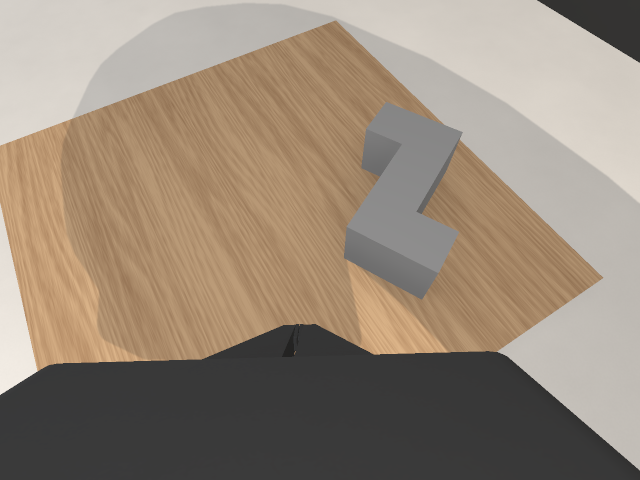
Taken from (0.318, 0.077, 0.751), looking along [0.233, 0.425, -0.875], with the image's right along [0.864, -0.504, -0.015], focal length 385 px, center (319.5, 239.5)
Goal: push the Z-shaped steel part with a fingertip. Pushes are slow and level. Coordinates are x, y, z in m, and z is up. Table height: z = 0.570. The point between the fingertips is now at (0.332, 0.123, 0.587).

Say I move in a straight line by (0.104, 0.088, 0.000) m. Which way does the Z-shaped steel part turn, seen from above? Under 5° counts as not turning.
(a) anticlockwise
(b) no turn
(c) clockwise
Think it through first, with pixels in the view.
The push goes from (300, 330) to (381, 115).
In the view, it goes mostly up.
The center of mass is at (403, 195).
The push's line passes left of the center of mass.
Pushing up, left of the center of mass, turns it clockwise.
Answer: c

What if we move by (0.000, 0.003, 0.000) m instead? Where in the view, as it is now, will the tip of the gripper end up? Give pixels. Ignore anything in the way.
(296, 324)

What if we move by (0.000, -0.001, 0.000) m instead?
(300, 331)

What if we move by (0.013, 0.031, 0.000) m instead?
(291, 260)
